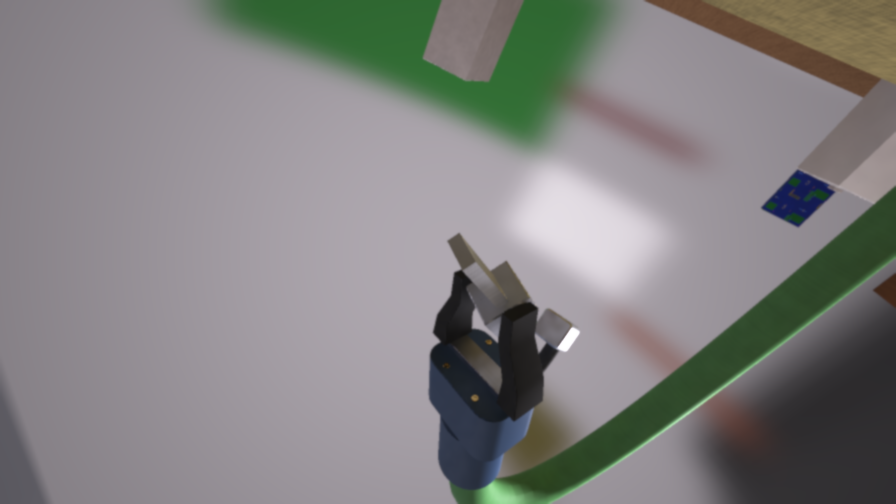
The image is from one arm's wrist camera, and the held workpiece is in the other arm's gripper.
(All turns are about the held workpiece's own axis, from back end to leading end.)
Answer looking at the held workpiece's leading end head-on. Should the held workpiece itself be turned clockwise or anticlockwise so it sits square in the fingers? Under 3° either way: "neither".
Anticlockwise
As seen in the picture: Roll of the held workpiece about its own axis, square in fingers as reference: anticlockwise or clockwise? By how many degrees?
Clockwise, 18°
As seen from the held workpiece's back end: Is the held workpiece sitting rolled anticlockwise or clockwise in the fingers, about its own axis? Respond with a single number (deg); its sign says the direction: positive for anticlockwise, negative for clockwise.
+18
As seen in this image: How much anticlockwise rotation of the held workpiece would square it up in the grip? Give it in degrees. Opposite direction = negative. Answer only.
+18
